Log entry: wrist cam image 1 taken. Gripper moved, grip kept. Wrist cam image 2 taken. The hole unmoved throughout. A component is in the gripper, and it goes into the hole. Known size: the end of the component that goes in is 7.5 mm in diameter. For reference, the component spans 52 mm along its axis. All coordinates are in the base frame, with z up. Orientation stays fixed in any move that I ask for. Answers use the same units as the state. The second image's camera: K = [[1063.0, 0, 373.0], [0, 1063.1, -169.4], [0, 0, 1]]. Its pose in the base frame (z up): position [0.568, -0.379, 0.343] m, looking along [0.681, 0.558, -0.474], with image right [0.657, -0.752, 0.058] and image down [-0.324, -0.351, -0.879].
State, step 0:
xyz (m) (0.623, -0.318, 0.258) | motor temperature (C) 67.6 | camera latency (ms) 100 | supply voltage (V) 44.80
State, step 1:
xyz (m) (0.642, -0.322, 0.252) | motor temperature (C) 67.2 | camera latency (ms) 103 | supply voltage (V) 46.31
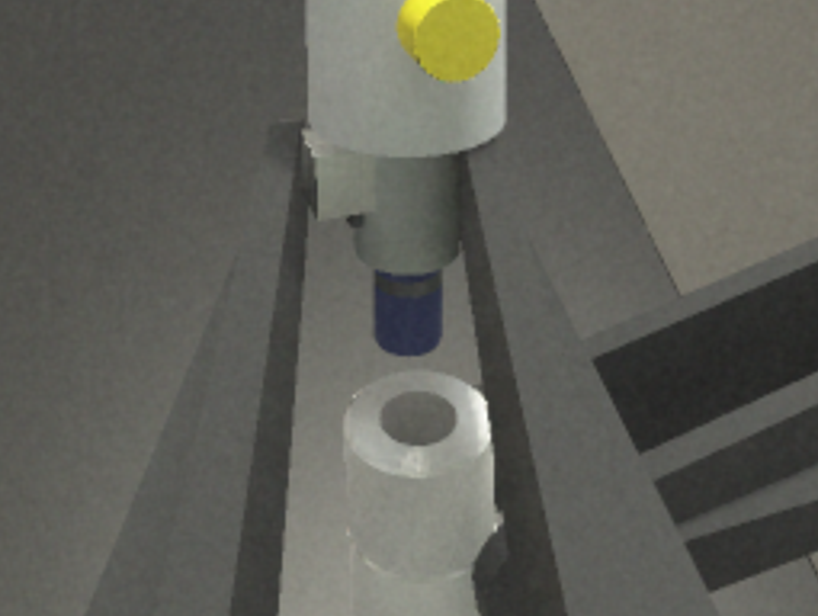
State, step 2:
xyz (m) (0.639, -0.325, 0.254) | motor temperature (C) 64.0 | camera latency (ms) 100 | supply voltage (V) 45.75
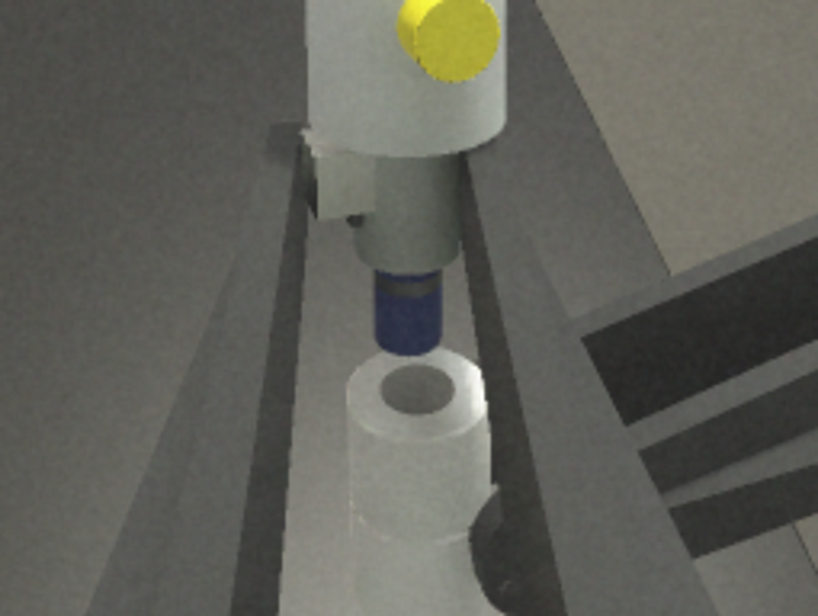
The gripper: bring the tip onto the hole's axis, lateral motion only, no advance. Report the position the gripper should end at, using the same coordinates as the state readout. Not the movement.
(0.638, -0.327, 0.255)
